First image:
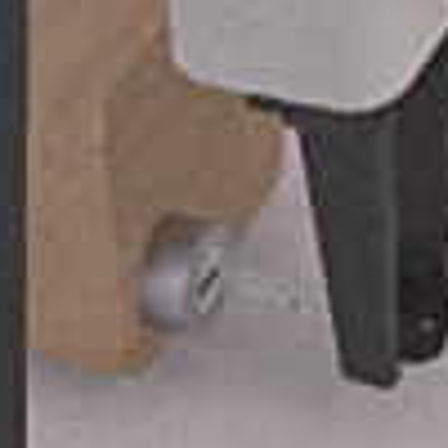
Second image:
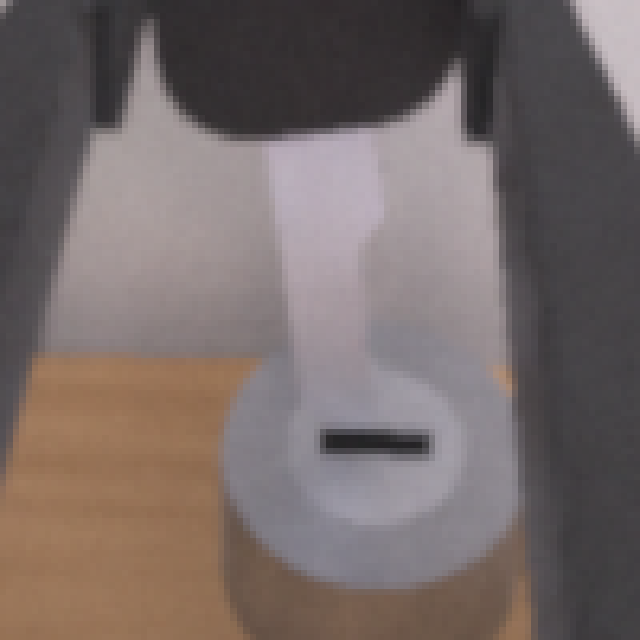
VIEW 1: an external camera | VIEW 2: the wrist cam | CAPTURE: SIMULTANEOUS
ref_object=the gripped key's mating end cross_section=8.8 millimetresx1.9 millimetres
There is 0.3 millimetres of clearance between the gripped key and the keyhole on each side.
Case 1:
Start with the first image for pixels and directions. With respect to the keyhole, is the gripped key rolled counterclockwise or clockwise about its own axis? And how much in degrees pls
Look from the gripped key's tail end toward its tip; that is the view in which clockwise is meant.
counterclockwise, 3°
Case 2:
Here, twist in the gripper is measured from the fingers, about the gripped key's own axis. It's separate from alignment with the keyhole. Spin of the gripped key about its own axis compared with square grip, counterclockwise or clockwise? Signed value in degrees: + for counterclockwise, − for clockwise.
+3
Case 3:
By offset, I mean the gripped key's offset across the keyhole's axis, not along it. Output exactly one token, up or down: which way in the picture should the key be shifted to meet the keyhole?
down
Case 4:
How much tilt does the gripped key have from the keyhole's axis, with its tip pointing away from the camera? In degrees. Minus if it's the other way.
-11
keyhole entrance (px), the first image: (208, 280)
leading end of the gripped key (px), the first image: (221, 278)
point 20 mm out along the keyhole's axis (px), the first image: (293, 299)
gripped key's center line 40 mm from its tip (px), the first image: (401, 318)
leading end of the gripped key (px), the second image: (358, 419)
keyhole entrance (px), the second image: (375, 443)
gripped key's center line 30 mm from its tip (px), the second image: (315, 87)
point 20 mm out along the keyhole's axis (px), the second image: (384, 247)
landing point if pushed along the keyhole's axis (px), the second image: (357, 442)
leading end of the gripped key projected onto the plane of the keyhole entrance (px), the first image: (211, 276)
